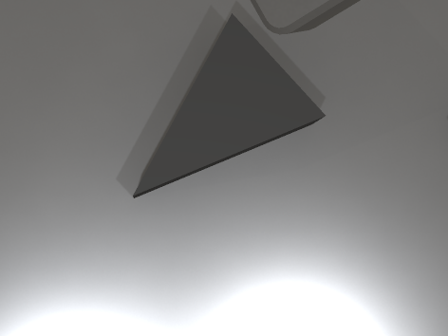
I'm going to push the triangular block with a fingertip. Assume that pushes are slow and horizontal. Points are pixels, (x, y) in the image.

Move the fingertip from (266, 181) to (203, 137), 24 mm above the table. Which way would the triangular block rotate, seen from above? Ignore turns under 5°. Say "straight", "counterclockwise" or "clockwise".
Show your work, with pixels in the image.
In the image, it goes mostly left.
The center of mass is at (227, 112).
The push's line passes below the center of mass.
Pushing left, below the center of mass, turns it clockwise.
Answer: clockwise
